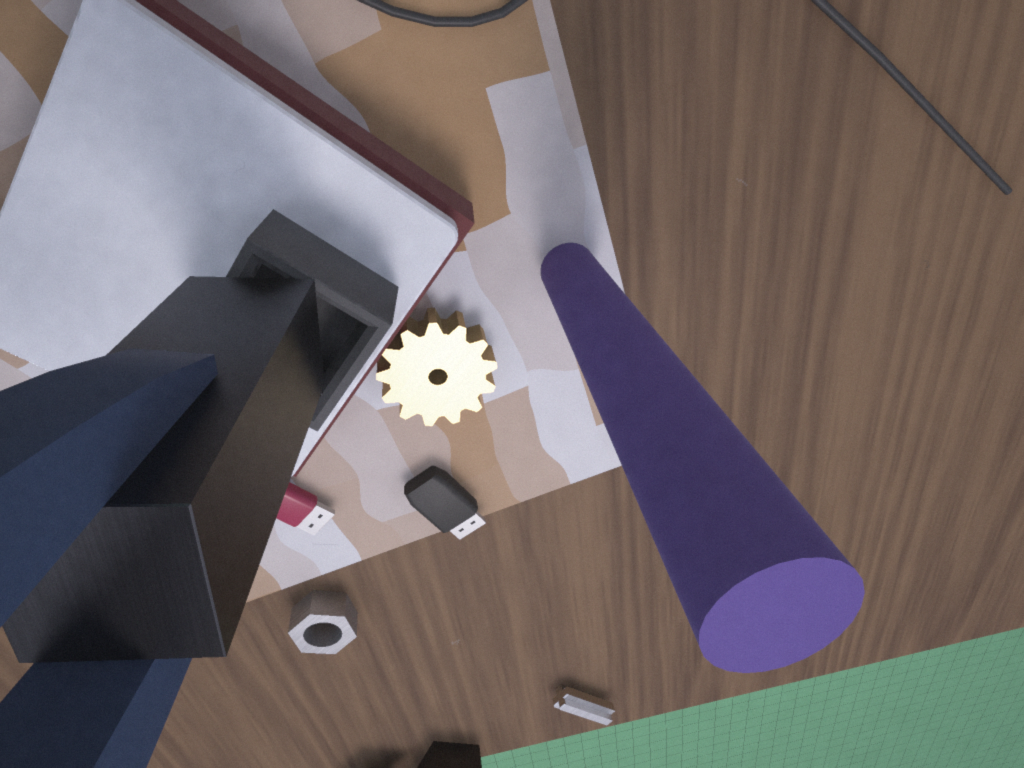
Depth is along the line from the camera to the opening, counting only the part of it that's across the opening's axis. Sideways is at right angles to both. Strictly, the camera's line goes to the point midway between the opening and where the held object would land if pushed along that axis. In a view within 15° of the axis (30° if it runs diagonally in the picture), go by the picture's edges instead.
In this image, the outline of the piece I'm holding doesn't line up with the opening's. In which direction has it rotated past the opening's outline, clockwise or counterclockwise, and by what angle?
Counterclockwise, 33.4°.
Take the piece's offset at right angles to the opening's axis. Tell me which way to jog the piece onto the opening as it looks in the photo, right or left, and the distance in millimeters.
Right, 6 millimeters
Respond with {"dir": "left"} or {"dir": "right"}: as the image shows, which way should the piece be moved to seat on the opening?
{"dir": "right"}
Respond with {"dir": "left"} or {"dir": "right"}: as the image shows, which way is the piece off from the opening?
{"dir": "left"}
